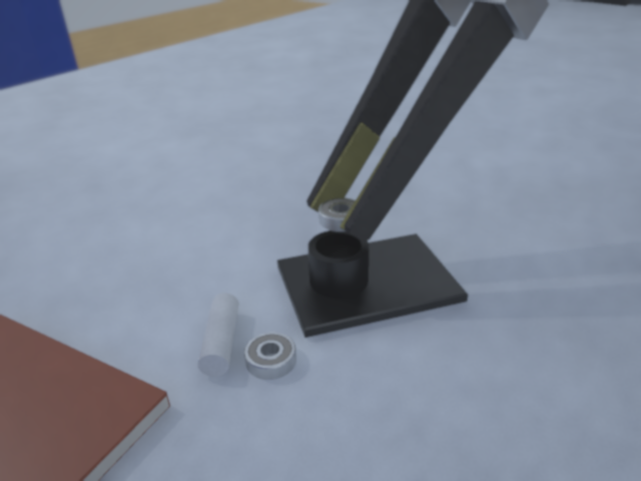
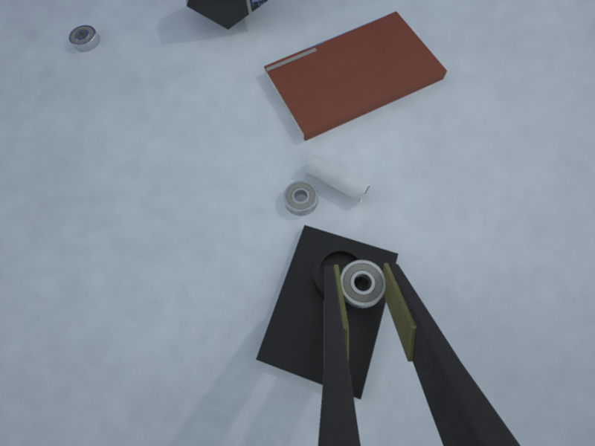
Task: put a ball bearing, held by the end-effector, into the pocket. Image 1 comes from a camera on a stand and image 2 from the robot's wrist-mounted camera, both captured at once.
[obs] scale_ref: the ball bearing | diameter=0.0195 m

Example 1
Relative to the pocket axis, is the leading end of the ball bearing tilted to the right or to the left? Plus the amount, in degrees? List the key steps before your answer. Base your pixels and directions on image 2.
Leading end at [361, 285]
10 mm back along its center line: [364, 280]
If it were straight, that would be at [364, 280]
The difference has a component of 0.0 px to the left
At about 2.48 px/mm, that's 0.0 / 2.48 = 0.0 mm
Its top leans asin(0.0 / 10) = 0° that way
Answer: 0 degrees

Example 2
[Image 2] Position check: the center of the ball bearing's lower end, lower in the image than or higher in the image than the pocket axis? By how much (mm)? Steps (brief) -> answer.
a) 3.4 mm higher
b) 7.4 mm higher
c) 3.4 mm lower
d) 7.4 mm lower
Leading end at [361, 285], pocket at [341, 271]
Gap along the axis ≈ 6.3 mm
Pushed straight in, it lands at [359, 287]
Its miss has a component of 16.3 px toward the bottom of the picture
Scale that way ≈ 2.19 px/mm
Offset = 16.3 / 2.19 = 7.4 mm
Answer: d

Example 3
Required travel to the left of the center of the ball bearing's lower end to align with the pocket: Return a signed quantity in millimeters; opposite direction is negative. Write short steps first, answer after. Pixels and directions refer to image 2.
Leading end at [361, 285], pocket at [341, 271]
Gap along the axis ≈ 6.3 mm
Pushed straight in, it lands at [359, 287]
Its miss has a component of 17.3 px to the right
Scale that way ≈ 2.21 px/mm
Offset = 17.3 / 2.21 = 7.8 mm
Answer: 7.8
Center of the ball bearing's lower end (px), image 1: [341, 219]
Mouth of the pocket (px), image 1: [338, 245]
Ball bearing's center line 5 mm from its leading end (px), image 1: [340, 209]
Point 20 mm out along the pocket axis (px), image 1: [337, 204]
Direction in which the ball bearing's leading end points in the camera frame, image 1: [0.03, 0.84, 0.54]
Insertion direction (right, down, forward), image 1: [0.03, 0.84, 0.54]
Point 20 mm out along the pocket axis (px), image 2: [344, 260]
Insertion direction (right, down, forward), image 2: [0.05, 0.35, 0.93]
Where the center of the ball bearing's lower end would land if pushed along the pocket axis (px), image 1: [341, 232]

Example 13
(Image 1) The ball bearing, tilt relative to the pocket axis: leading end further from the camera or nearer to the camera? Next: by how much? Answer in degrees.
0 degrees
